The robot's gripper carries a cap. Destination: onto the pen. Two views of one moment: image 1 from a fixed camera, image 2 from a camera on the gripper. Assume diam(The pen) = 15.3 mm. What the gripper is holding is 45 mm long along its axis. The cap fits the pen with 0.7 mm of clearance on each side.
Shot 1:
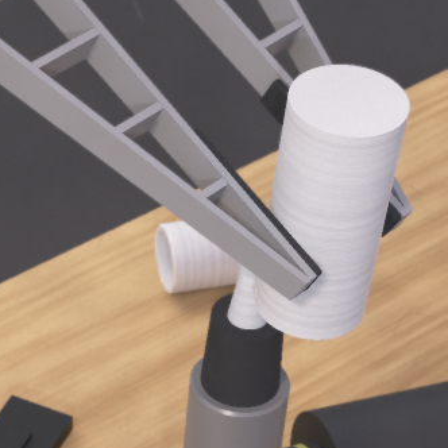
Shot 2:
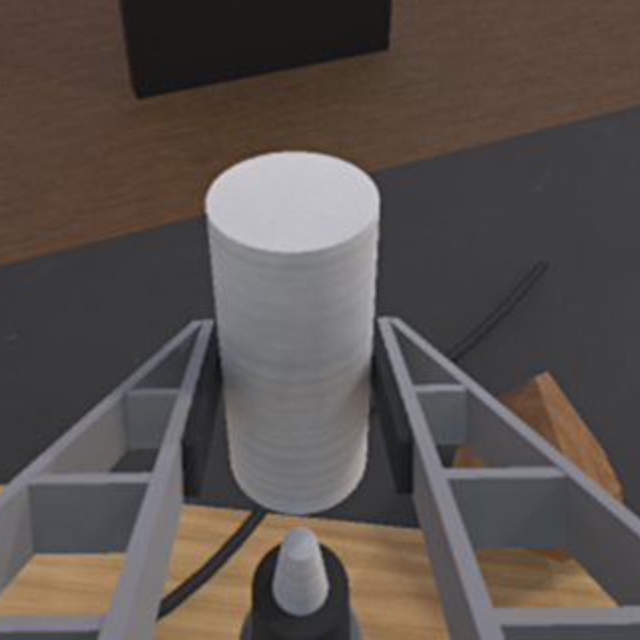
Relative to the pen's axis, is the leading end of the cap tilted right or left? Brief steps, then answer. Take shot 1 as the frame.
Leading end at [309, 303]
30 mm back along its center line: [334, 173]
If it were straight, that would be at [328, 170]
The difference has a component of 5.8 px right
At about 6.01 px/mm, that's 5.8 / 6.01 = 1.0 mm
Its top leans asin(1.0 / 30) = 2° that way, so its leading end points left
So: Left

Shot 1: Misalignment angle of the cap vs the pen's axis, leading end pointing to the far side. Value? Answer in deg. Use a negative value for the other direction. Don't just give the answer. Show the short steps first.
Leading end at [309, 303]
30 mm back along its center line: [334, 173]
If it were straight, that would be at [328, 170]
The difference has a component of 1.7 px to the near side
At about 3.59 px/mm, that's 1.7 / 3.59 = 0.5 mm
Its top leans asin(0.5 / 30) = 1° that way, so its leading end points to the far side
So: 1

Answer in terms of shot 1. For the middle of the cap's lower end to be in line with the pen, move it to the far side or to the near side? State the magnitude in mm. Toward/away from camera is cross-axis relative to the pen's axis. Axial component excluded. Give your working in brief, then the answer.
Shot 1: leading end at [309, 303], pen at [253, 270]
Shot 2: leading end at [298, 453], pen at [299, 543]
Let g be the gap along the axis, d the offset away from shot 1's camera, and s the offset to the right in shot 1
s ≈ 10.7 mm
In shot 1 it looks -4.7 mm out along the axis: 0.76 g + 0.65 d - 0.01 s = -4.7
In shot 2 it looks 11.7 mm out along the axis: 0.49 g - 0.51 d + 0.71 s = 11.7
Solving: g = 0.5 mm, d = -7.6 mm
So: Far side, 7.6 mm

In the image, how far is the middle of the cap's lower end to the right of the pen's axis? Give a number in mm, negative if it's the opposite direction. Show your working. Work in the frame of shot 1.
Leading end at [309, 303], pen at [253, 270]
Gap along the axis ≈ 0.5 mm
Pushed straight on, it lands at [308, 305]
Its miss has a component of 59.6 px right
Scale that way ≈ 5.58 px/mm
Offset = 59.6 / 5.58 = 10.7 mm
So: 10.7
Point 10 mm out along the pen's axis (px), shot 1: [258, 228]
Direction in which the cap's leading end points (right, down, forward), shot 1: [0.00, 0.71, 0.70]
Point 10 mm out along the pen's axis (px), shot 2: [299, 499]
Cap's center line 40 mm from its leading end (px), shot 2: [293, 235]
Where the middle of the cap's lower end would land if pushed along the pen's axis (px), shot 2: [298, 455]

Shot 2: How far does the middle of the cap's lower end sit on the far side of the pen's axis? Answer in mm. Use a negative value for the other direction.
13.2

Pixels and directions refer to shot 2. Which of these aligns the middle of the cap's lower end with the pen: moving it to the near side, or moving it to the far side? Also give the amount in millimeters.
Near side, 13.2 mm
